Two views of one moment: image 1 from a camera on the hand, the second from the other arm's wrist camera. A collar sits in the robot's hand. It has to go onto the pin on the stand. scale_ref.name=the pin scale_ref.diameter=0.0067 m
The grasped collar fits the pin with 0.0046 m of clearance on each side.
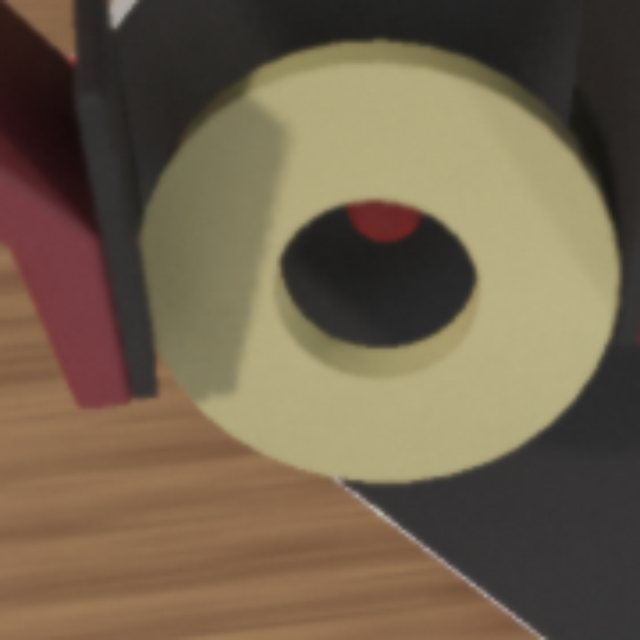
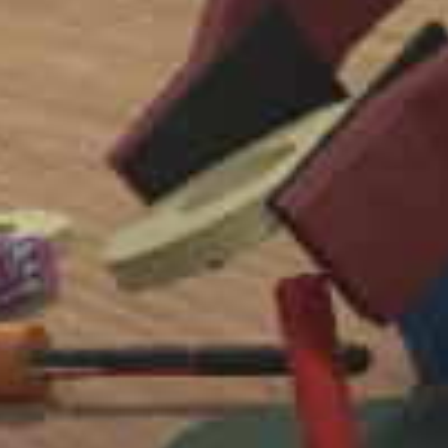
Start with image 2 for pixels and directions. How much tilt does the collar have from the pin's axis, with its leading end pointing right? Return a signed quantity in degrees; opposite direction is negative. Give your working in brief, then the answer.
Leading end at [255, 211]
10 mm back along its center line: [213, 135]
If it were straight, that would be at [239, 126]
The difference has a component of 27.1 px left
At about 8.62 px/mm, that's 27.1 / 8.62 = 3.1 mm
Its rear end leans asin(3.1 / 10) = 18° that way, so its leading end points right
So: 18
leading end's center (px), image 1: [379, 264]
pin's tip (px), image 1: [386, 203]
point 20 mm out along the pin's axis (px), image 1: [408, 252]
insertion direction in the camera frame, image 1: [-0.07, -0.32, 0.95]
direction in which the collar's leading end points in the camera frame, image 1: [0.05, -0.58, 0.81]
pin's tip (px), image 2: [299, 279]
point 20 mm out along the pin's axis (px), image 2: [267, 110]
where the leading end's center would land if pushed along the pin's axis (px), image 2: [270, 284]
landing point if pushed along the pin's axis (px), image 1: [371, 242]
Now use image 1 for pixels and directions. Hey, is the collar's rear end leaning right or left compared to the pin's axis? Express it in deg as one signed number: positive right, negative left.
-7
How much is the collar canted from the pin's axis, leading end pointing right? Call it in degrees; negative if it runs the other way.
7
